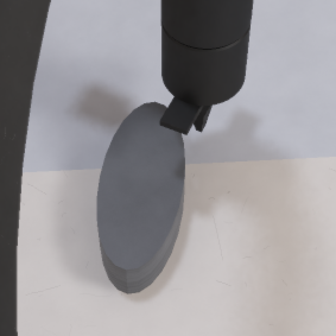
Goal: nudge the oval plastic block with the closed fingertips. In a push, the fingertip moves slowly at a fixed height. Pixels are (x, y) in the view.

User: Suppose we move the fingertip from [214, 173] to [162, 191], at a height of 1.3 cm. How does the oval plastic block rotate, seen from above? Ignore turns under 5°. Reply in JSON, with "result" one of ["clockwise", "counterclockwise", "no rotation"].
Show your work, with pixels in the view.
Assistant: In the view, it goes mostly left.
The center of mass is at [142, 194].
The push's line passes through the center of mass.
Pushing left, through the center of mass, slides it with almost no turn.
Answer: {"result": "no rotation"}
